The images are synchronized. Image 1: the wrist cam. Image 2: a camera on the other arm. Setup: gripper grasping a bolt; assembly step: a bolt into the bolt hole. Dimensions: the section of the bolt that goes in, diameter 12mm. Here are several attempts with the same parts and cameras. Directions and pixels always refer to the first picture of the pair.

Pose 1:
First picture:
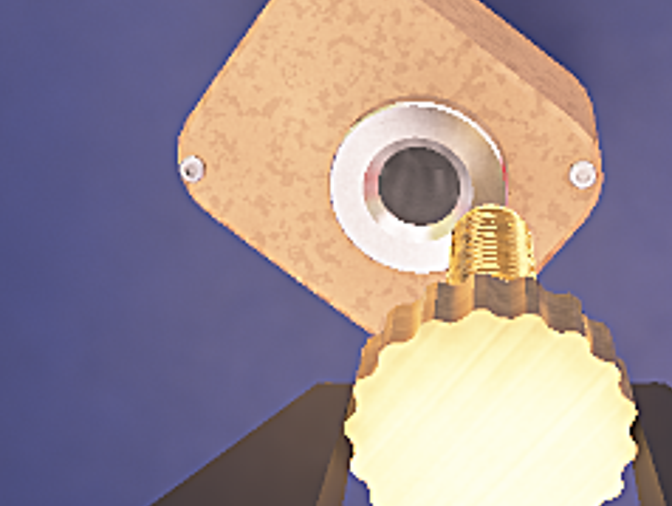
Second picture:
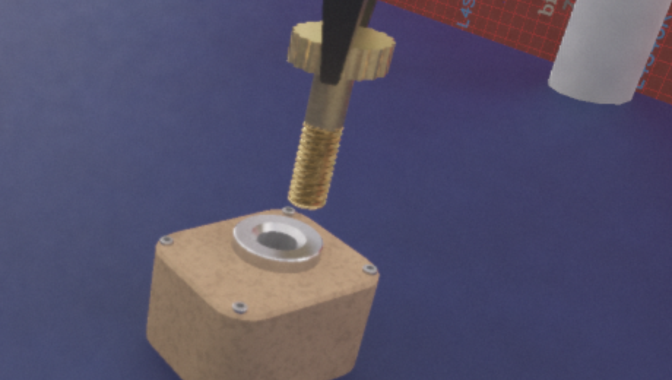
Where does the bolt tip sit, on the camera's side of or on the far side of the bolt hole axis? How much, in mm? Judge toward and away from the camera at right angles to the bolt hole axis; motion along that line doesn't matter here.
1.7 mm to the far side

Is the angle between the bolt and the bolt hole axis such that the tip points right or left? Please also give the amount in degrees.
3.0° left

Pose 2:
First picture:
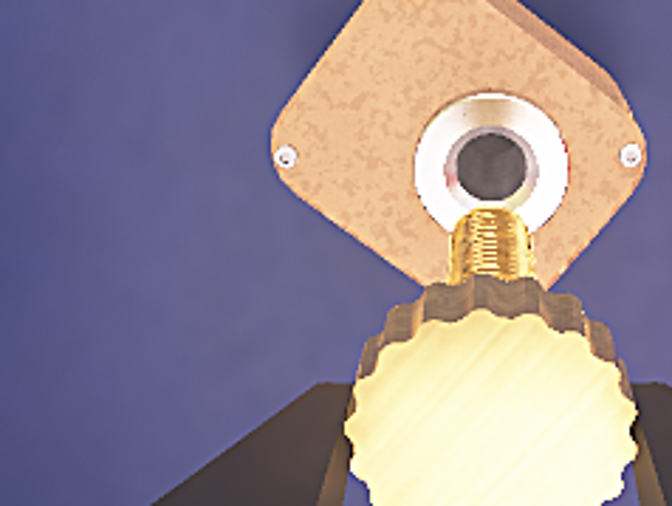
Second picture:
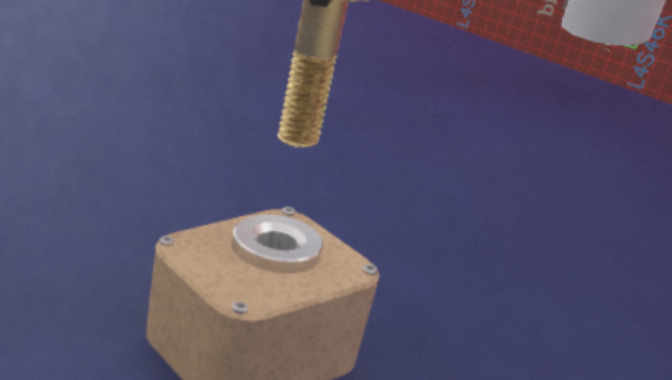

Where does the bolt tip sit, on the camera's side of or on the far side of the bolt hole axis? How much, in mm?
0.0 mm

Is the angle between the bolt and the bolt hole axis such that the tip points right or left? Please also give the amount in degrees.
0.0°

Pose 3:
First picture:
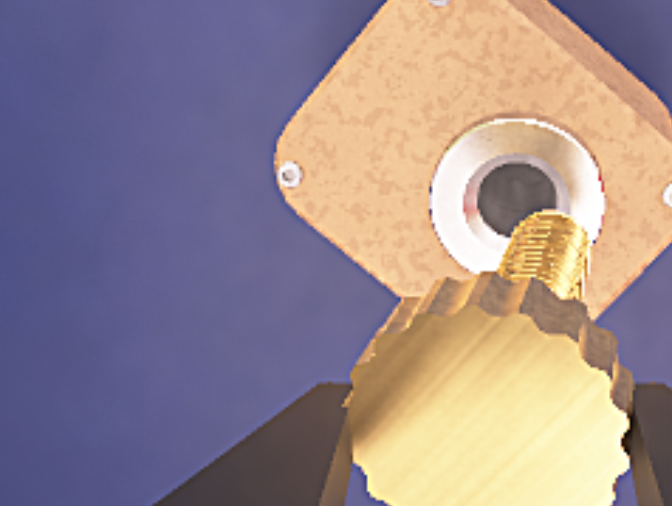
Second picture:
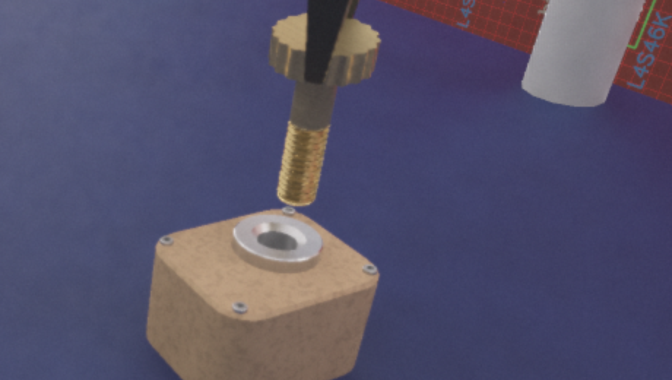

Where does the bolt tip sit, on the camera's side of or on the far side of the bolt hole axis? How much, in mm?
1.6 mm to the far side

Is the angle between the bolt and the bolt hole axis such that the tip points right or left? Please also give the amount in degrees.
5.8° right

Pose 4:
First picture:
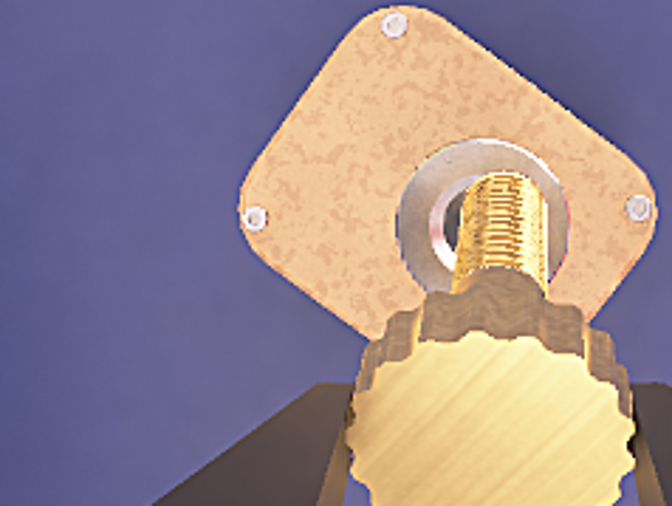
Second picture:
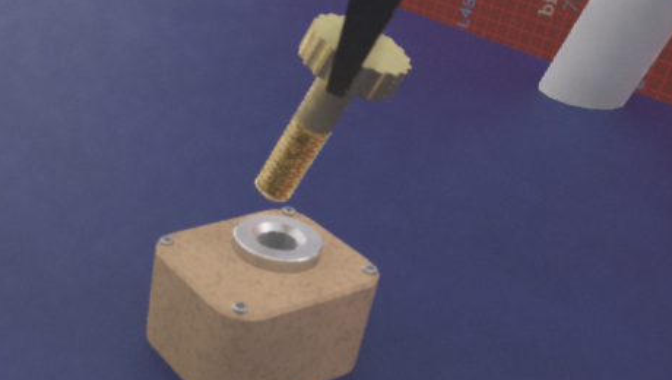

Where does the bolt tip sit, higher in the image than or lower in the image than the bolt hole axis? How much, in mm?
5.3 mm higher

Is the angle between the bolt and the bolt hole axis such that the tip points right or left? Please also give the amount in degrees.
2.0° right

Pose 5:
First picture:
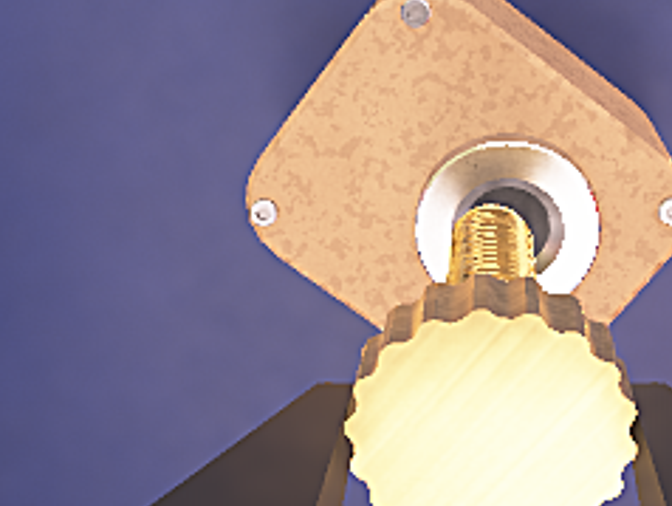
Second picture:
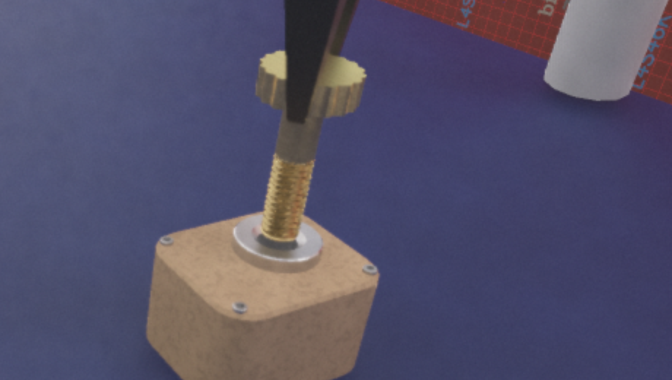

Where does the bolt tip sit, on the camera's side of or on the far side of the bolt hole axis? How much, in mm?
0.3 mm to the far side

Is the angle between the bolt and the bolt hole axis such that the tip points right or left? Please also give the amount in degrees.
0.0°
